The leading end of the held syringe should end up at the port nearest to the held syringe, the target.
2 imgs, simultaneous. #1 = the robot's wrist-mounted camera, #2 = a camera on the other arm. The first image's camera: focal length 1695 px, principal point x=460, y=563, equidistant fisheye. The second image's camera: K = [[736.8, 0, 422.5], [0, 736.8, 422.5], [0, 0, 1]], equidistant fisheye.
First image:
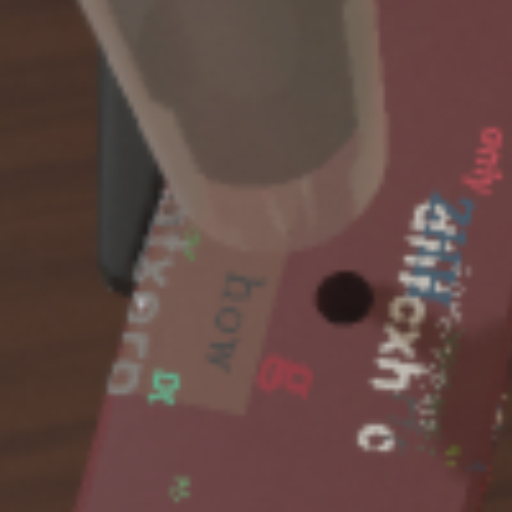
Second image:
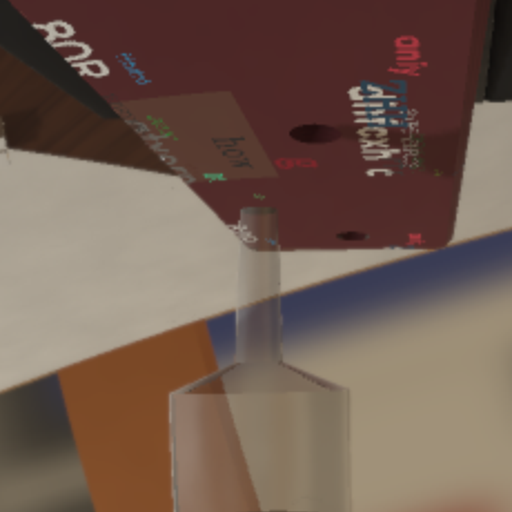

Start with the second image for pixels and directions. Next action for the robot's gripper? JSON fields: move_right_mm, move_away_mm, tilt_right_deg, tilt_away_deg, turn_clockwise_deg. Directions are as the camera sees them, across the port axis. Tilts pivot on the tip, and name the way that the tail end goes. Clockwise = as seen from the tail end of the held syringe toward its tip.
{"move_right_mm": 5.8, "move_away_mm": 2.6, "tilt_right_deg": -2, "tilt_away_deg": -4, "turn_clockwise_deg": 0}
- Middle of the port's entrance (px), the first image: x=344, y=298
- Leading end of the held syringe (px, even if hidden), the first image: x=295, y=216
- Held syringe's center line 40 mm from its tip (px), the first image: x=248, y=49
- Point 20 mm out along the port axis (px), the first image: x=332, y=223
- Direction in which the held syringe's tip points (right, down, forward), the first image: [-0.01, 0.11, 0.99]
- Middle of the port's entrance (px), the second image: x=315, y=134
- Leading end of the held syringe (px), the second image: x=259, y=210
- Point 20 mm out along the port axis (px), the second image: x=310, y=306
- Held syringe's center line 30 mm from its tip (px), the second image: x=262, y=494
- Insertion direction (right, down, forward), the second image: [0.00, -1.00, 0.01]
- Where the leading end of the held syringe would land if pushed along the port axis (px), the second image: x=263, y=123
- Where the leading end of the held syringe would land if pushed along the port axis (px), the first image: x=303, y=254
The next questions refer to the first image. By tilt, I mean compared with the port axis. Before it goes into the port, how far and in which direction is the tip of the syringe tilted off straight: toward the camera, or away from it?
4° away from the camera
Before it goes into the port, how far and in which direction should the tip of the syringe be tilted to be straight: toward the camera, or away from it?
4° toward the camera
